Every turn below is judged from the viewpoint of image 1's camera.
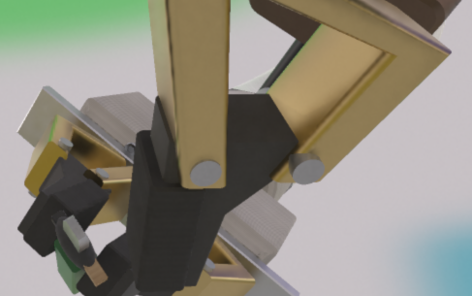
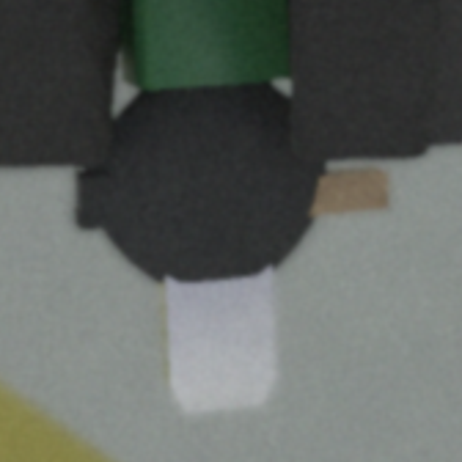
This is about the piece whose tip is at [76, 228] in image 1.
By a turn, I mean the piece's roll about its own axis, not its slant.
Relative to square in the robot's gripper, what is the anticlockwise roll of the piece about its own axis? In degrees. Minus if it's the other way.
-14
